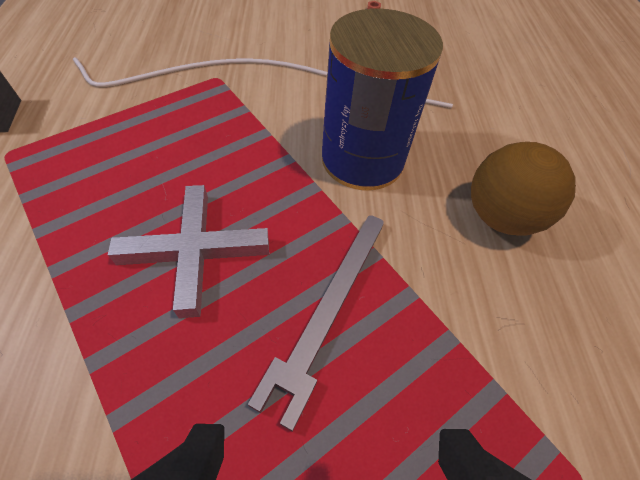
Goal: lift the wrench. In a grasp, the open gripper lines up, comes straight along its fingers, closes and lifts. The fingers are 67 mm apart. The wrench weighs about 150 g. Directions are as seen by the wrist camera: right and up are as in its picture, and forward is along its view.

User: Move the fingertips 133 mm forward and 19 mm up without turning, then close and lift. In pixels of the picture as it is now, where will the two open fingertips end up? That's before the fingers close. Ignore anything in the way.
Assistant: (275, 306) and (376, 309)

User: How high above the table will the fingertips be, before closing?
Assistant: 11 mm

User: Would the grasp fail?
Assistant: Yes.

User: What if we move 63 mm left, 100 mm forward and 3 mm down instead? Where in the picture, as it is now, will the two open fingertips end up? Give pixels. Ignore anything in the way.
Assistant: (158, 355) and (276, 358)

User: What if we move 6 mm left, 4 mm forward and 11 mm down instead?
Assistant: (208, 471) and (415, 474)

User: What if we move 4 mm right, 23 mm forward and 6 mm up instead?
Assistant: (251, 392) and (430, 397)

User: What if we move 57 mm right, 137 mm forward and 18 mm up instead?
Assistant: (361, 307) and (460, 310)

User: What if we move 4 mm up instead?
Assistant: (224, 429) and (438, 433)

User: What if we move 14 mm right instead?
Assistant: (268, 442) and (481, 446)
